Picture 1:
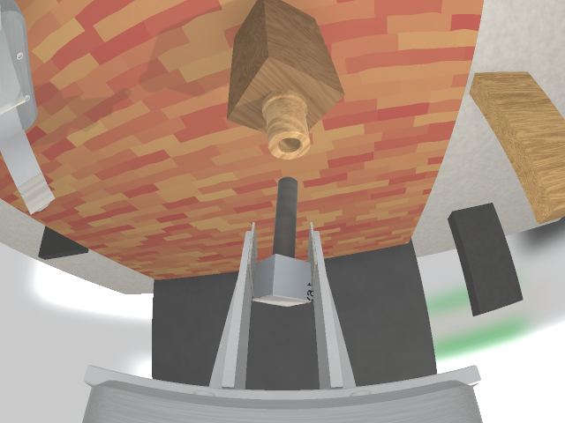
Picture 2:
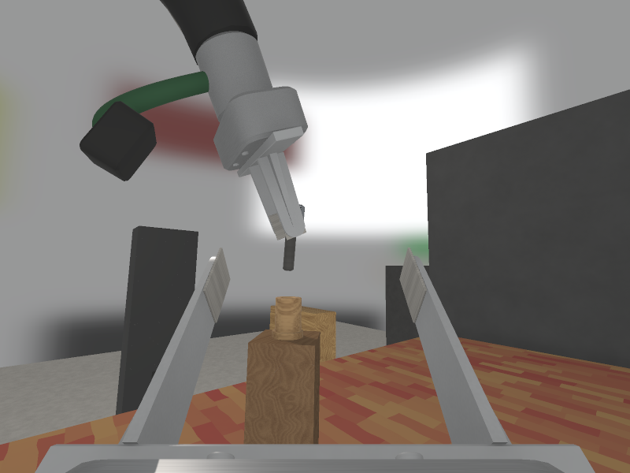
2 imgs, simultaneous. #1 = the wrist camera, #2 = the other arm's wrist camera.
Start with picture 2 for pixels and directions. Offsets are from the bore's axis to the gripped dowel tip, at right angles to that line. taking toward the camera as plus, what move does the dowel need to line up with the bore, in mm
-3.3 mm
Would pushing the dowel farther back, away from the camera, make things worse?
No
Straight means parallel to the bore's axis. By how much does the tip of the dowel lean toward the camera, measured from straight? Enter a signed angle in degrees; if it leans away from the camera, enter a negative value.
-7°
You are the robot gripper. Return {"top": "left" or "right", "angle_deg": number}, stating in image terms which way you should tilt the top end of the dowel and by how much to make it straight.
{"top": "left", "angle_deg": 3}
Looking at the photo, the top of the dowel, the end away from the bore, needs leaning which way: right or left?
left
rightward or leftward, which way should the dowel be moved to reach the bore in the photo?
rightward
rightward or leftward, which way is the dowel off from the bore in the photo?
leftward
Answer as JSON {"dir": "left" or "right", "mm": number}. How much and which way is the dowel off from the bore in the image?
{"dir": "left", "mm": 1.2}
